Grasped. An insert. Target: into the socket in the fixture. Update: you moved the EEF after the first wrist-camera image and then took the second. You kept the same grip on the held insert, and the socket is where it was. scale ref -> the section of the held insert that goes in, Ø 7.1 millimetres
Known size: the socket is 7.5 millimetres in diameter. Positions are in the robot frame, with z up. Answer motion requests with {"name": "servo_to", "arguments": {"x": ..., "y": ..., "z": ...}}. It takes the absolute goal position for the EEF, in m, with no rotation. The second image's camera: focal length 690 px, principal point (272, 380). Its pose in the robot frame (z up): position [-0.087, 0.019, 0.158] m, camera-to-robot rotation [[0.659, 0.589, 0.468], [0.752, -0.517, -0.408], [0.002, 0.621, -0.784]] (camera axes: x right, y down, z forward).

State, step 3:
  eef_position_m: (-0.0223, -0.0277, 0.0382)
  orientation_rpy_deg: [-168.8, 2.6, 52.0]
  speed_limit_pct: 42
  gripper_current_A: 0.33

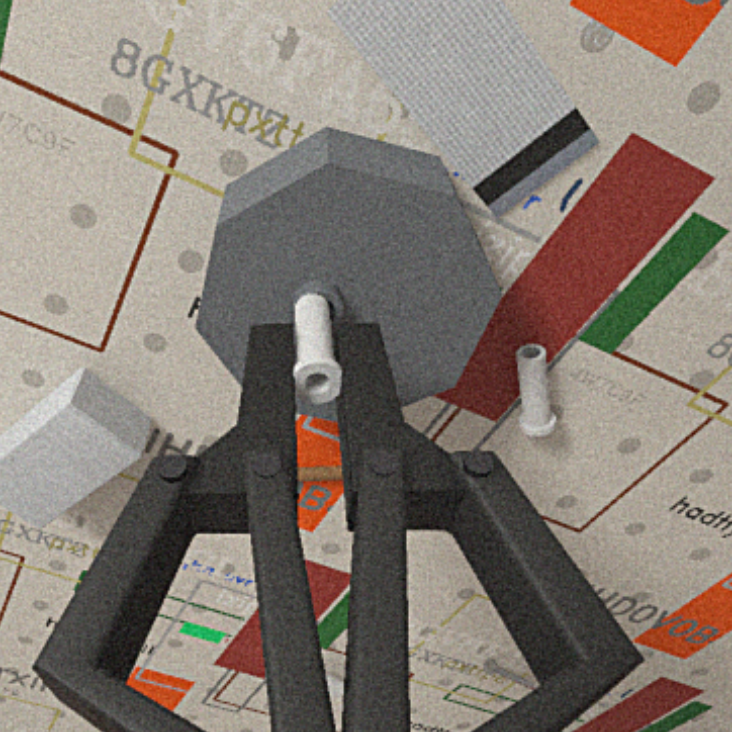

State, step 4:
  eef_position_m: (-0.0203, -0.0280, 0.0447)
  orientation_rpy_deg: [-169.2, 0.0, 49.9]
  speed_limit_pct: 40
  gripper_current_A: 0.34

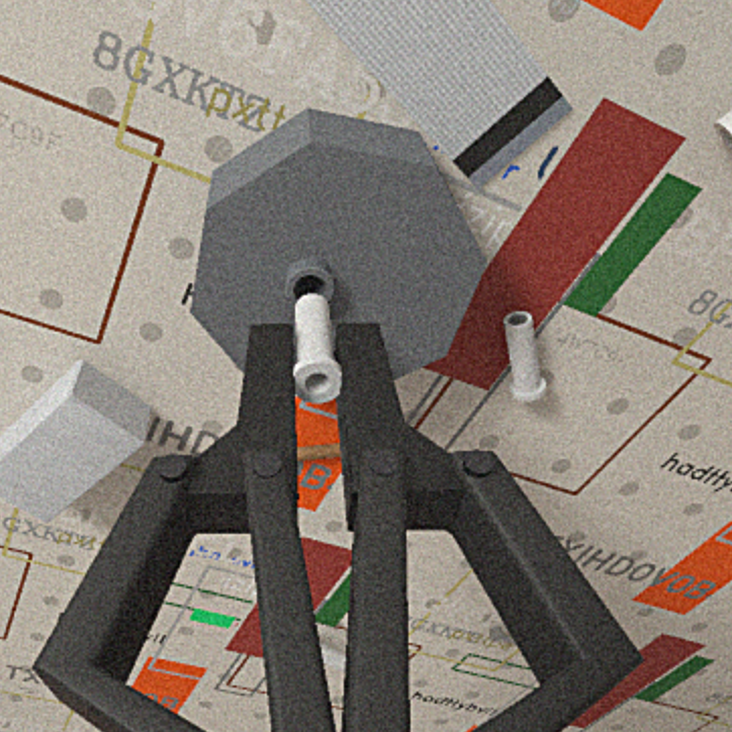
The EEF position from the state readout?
(-0.0203, -0.0280, 0.0447)

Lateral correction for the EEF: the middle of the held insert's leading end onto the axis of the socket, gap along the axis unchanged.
{"name": "servo_to", "arguments": {"x": -0.0203, "y": -0.0281, "z": 0.0447}}
